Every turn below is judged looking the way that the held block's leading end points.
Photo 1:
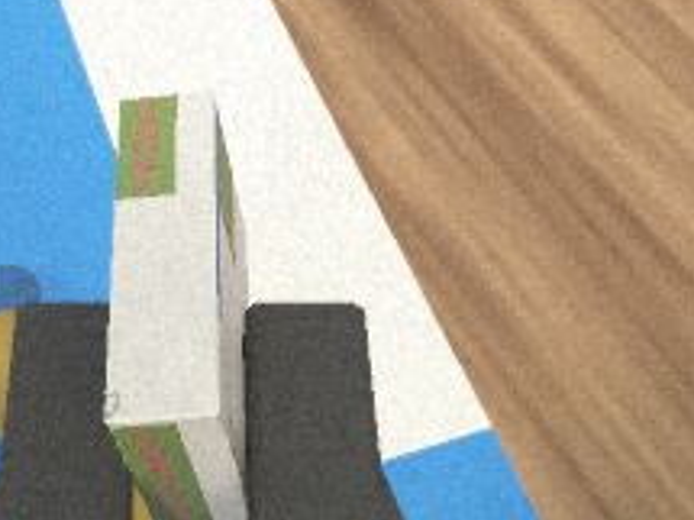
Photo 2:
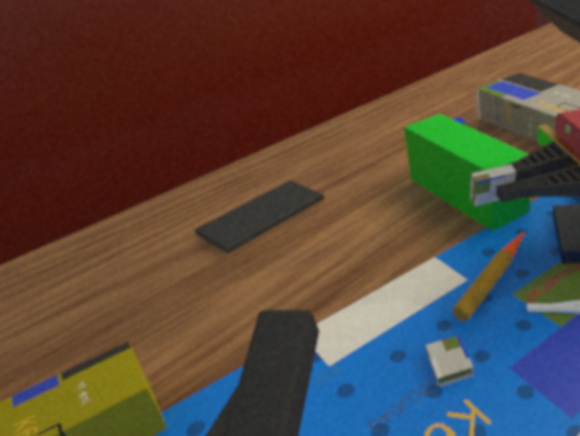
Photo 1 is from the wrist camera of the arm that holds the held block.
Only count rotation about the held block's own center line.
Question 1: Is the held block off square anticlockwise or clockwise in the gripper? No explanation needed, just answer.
Anticlockwise
